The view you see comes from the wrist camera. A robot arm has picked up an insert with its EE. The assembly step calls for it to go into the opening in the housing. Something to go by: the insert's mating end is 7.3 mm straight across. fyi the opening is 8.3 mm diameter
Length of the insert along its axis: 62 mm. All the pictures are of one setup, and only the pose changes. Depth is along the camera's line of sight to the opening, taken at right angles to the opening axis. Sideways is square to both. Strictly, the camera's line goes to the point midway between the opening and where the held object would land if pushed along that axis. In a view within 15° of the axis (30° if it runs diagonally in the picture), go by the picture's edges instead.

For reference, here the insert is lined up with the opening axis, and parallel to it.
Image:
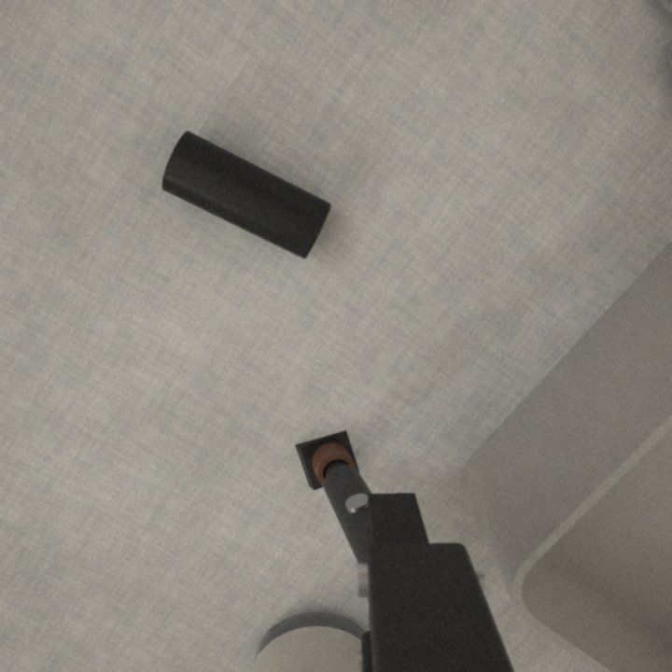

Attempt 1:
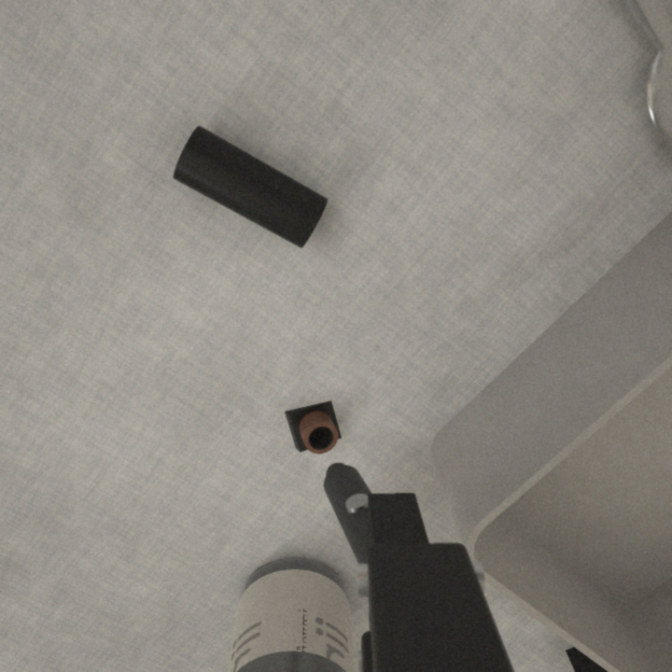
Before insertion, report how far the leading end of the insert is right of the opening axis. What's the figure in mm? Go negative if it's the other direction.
0
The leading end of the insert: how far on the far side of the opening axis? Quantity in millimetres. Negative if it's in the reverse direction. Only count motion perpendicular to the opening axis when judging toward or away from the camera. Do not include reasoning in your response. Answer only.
0
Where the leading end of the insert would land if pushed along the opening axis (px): (321, 438)

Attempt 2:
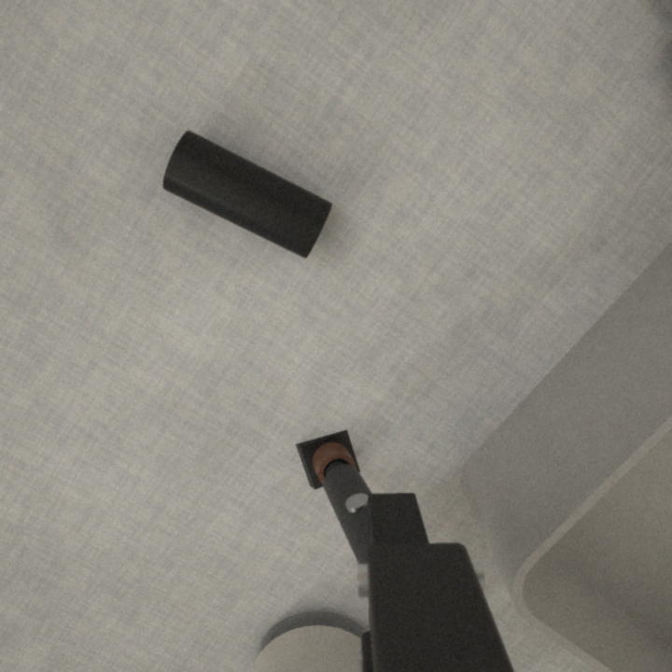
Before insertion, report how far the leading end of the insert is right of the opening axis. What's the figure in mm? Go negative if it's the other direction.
0
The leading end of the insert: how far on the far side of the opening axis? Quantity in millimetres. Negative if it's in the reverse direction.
0
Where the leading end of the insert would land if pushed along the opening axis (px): (336, 472)

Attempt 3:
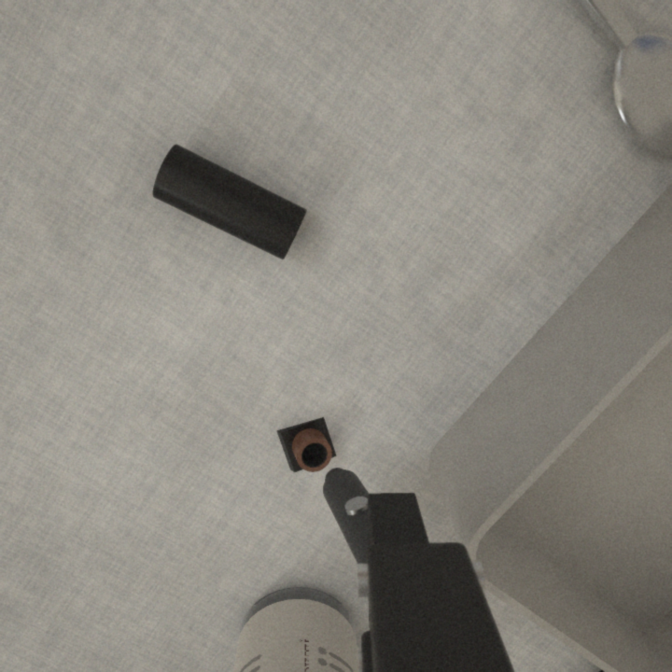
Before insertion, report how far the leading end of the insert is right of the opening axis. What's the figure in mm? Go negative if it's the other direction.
3
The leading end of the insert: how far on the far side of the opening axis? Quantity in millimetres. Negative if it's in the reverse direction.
2
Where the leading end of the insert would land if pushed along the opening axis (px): (323, 455)

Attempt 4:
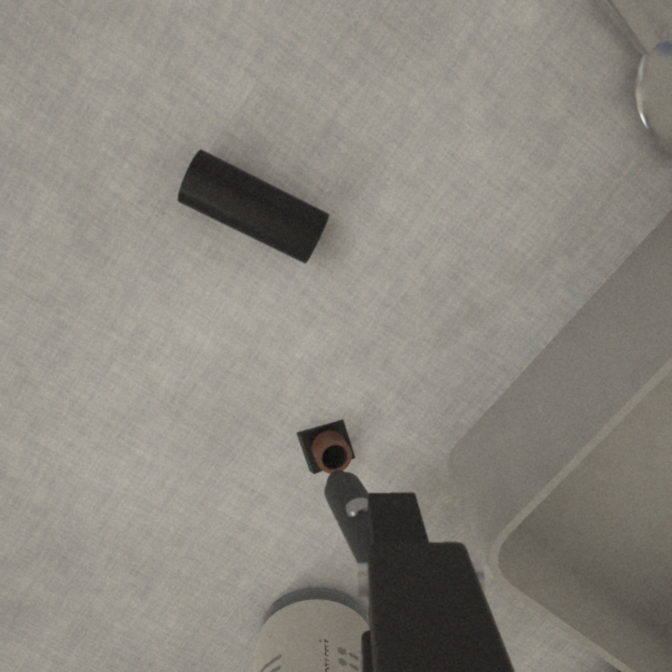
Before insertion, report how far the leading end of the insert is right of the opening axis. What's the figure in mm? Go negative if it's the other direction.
-3
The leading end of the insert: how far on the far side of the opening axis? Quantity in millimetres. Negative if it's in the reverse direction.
-2
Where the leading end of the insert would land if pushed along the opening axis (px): (325, 457)
